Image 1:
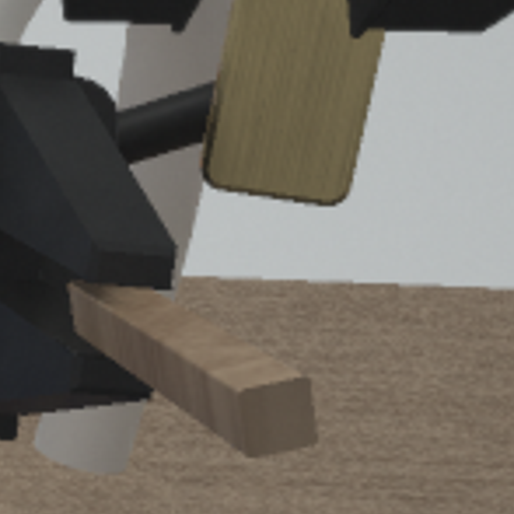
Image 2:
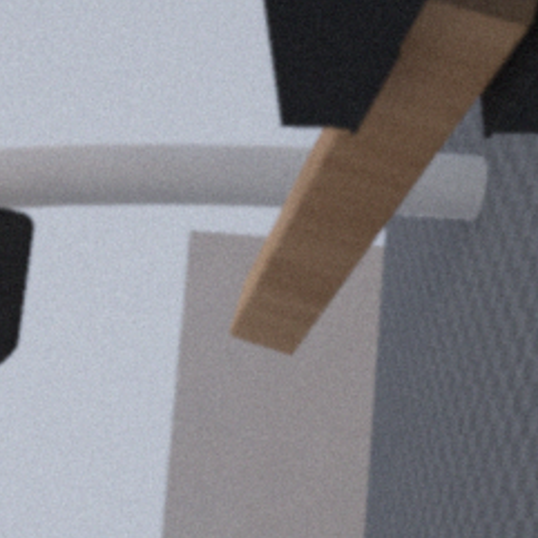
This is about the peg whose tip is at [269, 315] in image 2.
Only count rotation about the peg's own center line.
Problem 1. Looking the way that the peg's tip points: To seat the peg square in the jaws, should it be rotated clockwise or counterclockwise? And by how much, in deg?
18° counterclockwise
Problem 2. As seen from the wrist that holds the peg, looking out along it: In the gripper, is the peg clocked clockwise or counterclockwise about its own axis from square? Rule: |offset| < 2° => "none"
clockwise
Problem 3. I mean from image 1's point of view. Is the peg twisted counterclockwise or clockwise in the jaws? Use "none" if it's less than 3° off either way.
counterclockwise
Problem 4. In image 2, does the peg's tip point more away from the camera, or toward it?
away
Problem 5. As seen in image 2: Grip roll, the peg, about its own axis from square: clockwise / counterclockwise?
clockwise
